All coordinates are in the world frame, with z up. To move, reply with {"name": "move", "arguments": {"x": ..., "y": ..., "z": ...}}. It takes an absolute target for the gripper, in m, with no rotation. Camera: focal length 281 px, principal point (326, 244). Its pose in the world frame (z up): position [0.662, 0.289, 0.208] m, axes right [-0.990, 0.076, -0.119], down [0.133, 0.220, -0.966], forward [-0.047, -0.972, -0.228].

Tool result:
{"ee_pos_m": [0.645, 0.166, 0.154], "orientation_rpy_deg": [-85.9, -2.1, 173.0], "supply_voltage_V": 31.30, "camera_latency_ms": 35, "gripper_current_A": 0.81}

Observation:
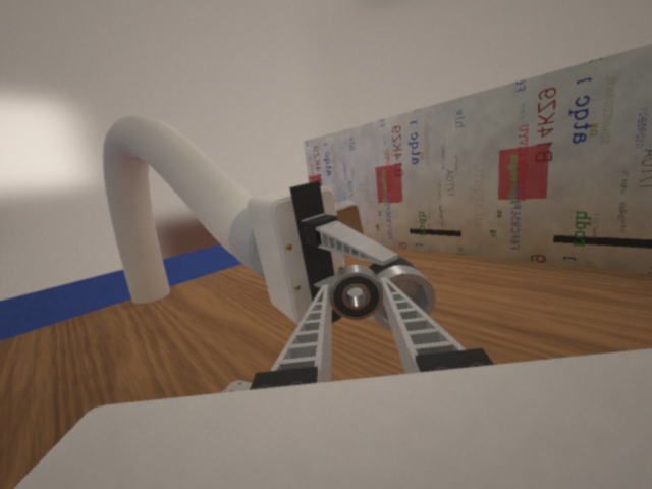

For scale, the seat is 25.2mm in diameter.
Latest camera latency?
35 ms
